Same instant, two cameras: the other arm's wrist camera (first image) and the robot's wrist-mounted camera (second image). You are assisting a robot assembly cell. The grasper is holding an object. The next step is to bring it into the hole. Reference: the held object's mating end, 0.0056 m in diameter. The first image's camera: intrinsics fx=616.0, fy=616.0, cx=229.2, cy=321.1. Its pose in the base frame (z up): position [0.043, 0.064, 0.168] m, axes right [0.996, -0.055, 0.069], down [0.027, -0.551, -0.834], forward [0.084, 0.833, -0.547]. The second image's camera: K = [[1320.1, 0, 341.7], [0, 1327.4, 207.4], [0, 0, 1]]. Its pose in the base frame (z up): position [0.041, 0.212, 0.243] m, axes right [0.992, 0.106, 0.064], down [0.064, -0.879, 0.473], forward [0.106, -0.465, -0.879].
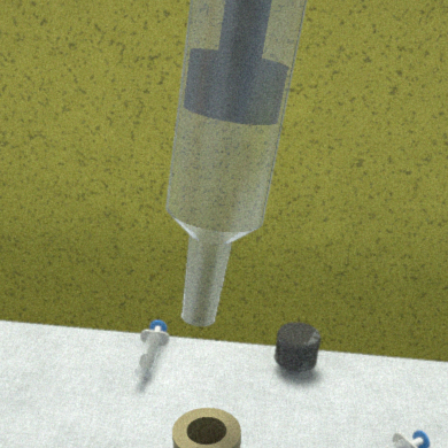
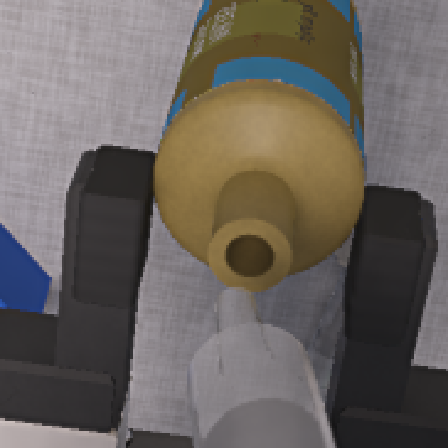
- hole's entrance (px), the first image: [206, 430]
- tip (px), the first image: [198, 318]
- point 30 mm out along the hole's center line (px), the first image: [201, 247]
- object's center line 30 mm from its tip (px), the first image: [234, 90]
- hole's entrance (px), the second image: [249, 256]
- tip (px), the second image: [235, 305]
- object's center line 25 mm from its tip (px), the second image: [261, 435]
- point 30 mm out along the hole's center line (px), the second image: [229, 404]
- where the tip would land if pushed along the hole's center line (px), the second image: [246, 227]
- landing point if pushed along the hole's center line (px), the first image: [201, 413]
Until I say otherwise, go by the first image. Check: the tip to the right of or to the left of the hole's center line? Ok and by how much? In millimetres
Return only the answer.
left, 0.7 mm
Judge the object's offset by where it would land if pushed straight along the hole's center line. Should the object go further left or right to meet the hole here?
right
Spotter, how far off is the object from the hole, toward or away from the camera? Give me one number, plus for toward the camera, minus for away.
-3.8 mm
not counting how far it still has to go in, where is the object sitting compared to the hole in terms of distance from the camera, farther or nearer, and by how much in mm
farther, 3.8 mm
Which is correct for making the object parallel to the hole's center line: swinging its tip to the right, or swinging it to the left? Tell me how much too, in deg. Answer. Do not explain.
right, 9.6 deg
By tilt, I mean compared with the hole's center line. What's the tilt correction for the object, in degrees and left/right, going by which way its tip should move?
9.6° right
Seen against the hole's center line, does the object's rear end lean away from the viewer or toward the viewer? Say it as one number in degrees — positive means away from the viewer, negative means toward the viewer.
4.3
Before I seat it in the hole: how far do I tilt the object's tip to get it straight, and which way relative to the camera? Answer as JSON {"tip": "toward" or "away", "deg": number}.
{"tip": "away", "deg": 4.3}
